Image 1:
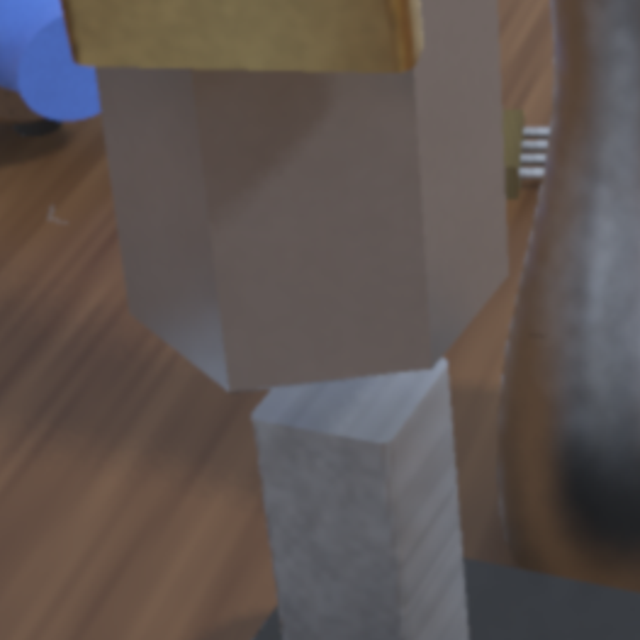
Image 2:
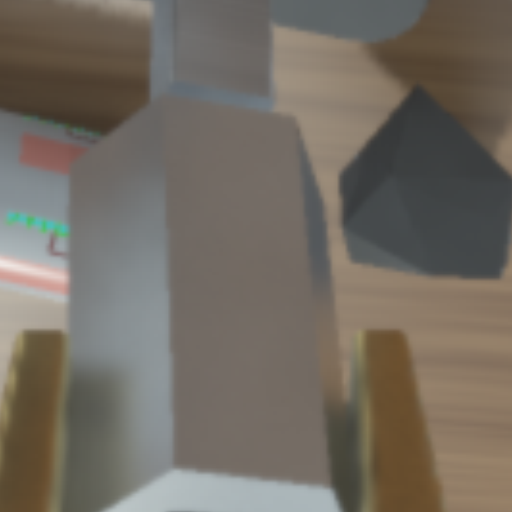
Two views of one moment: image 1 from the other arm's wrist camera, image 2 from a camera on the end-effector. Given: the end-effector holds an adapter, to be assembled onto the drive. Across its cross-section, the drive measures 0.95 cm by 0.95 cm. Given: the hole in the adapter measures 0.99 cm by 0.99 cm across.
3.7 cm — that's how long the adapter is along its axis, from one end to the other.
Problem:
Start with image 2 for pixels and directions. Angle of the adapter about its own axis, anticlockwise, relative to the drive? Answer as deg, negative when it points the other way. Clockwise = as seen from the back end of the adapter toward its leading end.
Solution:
0

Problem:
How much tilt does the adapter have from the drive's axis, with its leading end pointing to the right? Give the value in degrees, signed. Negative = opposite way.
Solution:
-2

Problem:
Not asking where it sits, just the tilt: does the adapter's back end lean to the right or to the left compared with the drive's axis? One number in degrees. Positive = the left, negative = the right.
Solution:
-2

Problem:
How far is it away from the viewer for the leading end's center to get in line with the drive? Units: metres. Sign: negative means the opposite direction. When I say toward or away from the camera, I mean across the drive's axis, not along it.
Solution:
0.001

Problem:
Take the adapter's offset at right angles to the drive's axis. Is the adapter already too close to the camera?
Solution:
Yes

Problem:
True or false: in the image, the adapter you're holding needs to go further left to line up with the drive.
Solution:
False
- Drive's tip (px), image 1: (351, 388)
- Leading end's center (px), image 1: (323, 297)
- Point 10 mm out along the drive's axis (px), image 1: (337, 255)
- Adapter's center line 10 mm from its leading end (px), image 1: (310, 152)
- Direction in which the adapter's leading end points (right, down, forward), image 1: [-0.03, 0.89, 0.46]
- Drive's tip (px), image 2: (210, 127)
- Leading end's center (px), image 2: (198, 182)
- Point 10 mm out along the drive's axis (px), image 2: (210, 210)
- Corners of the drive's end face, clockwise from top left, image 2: (171, 79), (276, 99), (248, 173), (146, 154)
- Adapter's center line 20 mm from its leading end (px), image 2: (207, 368)
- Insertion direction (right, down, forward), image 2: [0.00, -0.74, 0.67]
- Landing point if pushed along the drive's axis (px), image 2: (198, 120)
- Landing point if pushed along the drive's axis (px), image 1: (334, 397)
